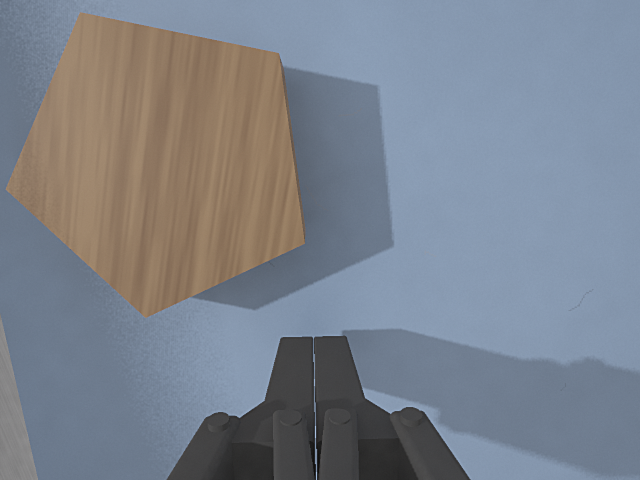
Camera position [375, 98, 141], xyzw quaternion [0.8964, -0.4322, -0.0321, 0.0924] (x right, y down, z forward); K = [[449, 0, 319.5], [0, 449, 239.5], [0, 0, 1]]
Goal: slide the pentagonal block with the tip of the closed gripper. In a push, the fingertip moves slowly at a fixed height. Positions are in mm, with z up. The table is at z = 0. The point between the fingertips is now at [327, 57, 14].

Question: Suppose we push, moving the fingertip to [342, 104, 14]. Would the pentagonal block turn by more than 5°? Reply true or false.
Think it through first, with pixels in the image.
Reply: The push goes from [314, 364] to [218, 231].
In the image, it goes mostly up.
The center of mass is at [176, 167].
The push's line passes through the center of mass.
Pushing up, through the center of mass, slides it with almost no turn.
Answer: false
